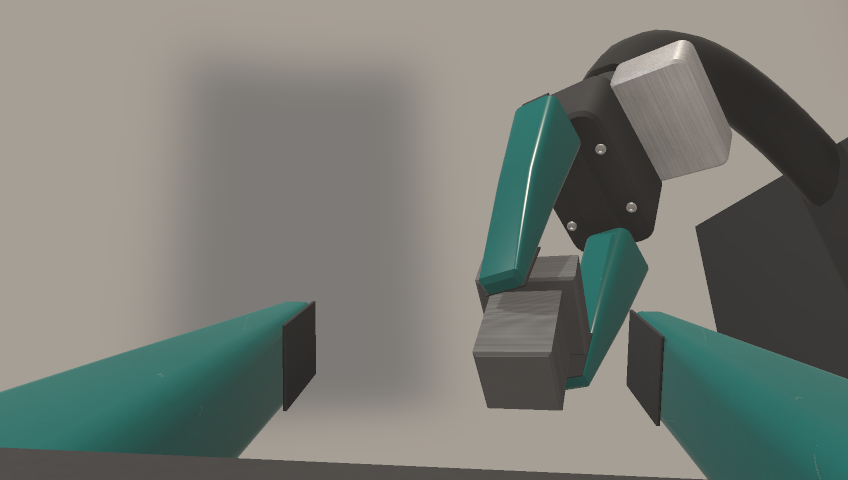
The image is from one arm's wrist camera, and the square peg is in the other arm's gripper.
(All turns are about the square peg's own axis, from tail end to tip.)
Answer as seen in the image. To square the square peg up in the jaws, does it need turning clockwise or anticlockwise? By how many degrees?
19° anticlockwise
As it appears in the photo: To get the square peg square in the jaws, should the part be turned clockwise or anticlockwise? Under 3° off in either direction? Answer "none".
anticlockwise
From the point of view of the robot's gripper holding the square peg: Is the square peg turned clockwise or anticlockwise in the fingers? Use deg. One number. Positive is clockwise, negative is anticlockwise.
-19
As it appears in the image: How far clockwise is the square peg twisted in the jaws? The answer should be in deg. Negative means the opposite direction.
19
